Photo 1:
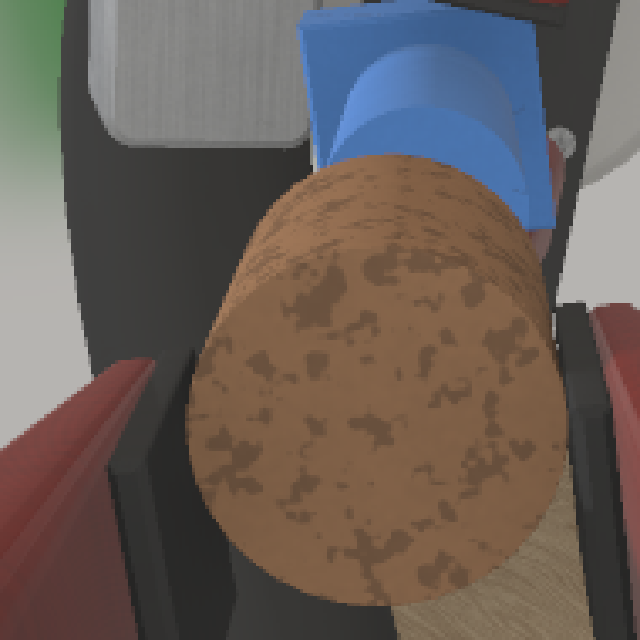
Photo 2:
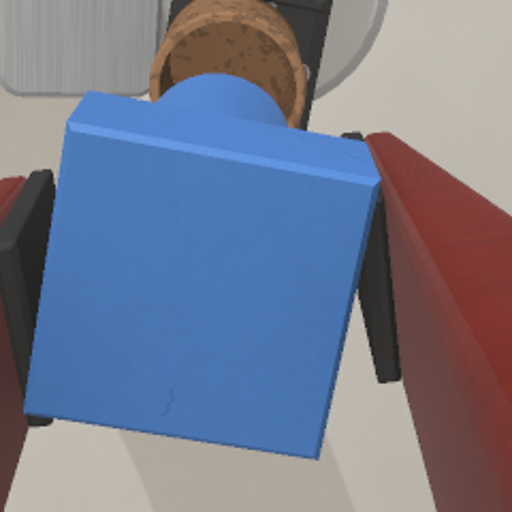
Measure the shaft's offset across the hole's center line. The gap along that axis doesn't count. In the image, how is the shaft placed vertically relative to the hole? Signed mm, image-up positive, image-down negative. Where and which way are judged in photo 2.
-1.7 mm

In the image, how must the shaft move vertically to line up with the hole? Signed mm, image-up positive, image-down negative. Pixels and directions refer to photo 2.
+1.7 mm

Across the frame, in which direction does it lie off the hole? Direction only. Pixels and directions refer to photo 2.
left

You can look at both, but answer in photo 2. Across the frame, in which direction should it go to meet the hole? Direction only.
right

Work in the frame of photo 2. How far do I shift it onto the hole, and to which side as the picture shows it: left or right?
0.8 mm to the right
